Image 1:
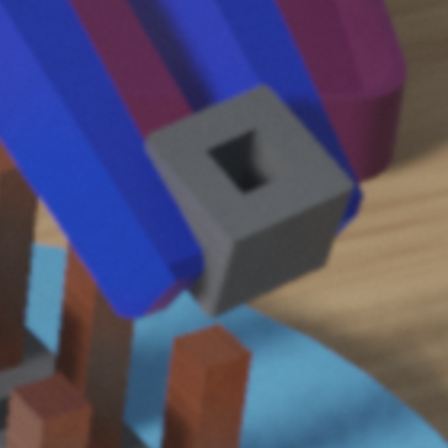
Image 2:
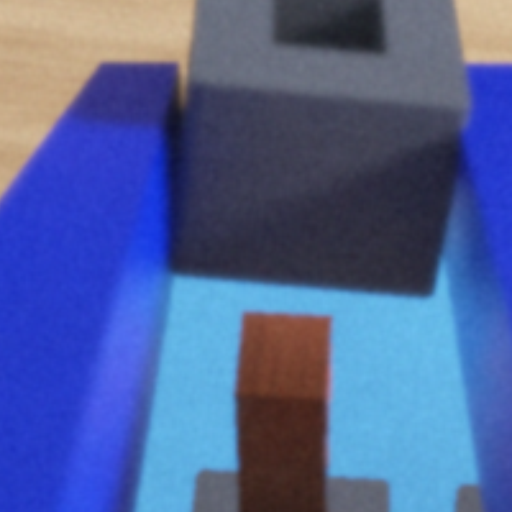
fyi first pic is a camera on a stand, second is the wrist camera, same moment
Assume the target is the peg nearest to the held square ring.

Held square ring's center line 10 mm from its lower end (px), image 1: (240, 193)
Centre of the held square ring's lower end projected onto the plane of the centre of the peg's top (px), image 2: (300, 339)
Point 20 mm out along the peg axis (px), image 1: (230, 221)

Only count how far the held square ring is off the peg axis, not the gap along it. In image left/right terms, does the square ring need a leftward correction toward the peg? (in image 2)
Yes

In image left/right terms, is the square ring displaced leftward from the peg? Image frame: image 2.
No
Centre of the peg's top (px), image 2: (283, 353)

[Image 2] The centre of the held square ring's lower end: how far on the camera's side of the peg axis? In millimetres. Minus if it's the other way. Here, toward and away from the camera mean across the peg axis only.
-1.2

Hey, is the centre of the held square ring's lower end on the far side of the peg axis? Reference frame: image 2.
Yes
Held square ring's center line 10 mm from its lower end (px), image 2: (317, 93)
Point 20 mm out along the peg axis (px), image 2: (282, 202)

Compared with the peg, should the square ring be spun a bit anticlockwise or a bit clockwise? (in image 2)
clockwise

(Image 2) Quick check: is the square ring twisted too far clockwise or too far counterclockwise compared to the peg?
counterclockwise
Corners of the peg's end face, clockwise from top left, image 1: (173, 337), (219, 322), (252, 353), (206, 368)
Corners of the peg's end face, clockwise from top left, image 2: (242, 310), (332, 315), (327, 398), (233, 393)
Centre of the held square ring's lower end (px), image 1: (226, 241)

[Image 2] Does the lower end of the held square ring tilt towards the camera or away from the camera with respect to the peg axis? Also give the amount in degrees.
16° towards
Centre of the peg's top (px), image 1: (213, 345)
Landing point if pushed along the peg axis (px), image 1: (211, 353)
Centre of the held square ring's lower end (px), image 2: (300, 203)

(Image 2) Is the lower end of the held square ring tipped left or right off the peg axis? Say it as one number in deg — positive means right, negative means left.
-7

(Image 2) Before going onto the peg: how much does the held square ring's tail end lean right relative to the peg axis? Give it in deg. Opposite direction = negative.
7
